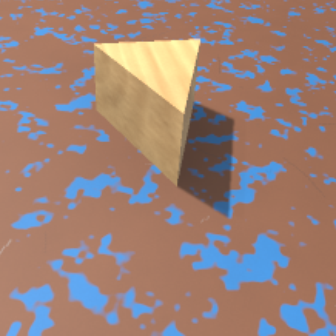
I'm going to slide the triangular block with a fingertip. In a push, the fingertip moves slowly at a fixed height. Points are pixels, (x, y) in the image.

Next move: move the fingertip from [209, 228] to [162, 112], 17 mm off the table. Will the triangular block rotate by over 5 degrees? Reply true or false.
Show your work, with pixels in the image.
In the image, it goes mostly up.
The center of mass is at [156, 96].
The push's line passes through the center of mass.
Pushing up, through the center of mass, slides it with almost no turn.
Answer: false
